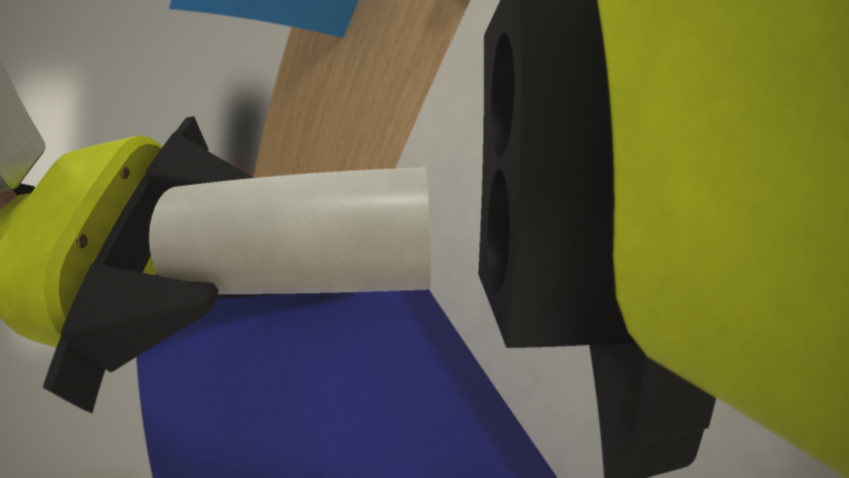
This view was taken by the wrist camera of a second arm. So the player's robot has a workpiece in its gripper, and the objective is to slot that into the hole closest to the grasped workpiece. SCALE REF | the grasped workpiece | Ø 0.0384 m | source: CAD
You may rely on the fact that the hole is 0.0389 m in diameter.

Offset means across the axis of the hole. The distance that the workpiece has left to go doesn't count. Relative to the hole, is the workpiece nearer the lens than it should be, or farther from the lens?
Farther
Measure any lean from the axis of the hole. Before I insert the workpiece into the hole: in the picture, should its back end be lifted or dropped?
Lifted
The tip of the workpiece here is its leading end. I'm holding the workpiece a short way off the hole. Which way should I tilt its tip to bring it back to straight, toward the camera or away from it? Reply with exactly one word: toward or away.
toward
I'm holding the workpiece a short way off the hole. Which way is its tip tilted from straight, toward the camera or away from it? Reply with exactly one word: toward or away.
away
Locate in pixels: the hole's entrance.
x=496, y=231
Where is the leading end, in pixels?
x=427, y=228
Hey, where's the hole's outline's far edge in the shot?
x=487, y=231
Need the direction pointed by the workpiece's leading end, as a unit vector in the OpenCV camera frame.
[1.00, -0.04, 0.02]
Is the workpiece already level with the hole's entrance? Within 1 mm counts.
No
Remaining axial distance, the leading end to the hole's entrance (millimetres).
22 mm
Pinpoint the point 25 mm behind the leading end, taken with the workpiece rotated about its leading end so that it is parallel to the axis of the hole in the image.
x=349, y=227
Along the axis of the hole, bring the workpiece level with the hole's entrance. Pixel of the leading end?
x=495, y=229
